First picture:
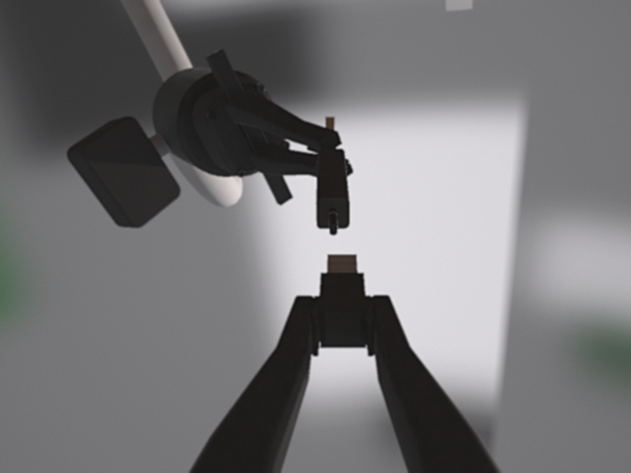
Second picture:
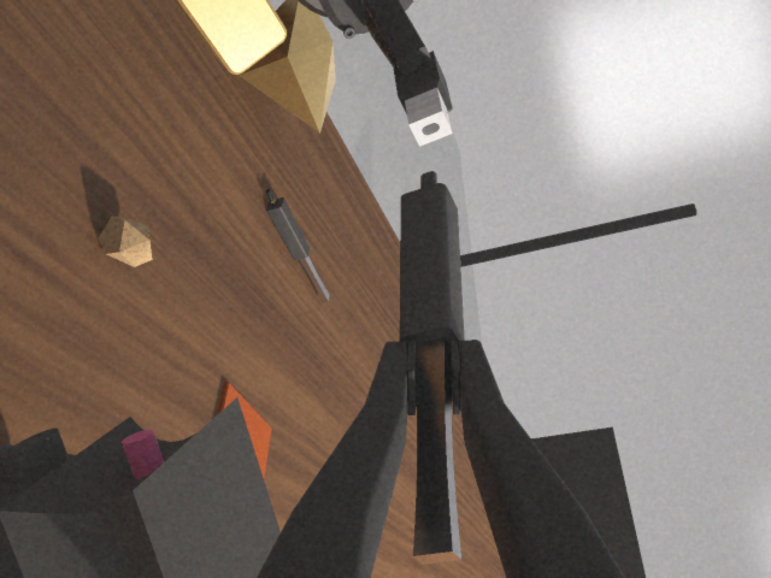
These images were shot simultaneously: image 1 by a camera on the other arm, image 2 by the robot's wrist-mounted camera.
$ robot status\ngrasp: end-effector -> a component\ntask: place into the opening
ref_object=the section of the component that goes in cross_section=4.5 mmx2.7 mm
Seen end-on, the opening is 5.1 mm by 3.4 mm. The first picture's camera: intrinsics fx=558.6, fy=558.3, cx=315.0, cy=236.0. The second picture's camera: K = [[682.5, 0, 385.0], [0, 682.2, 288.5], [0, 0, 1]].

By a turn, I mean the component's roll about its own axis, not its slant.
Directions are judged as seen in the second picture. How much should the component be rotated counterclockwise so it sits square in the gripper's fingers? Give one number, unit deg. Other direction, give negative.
-20

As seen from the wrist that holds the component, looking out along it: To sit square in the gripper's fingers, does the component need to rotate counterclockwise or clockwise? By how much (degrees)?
20° clockwise
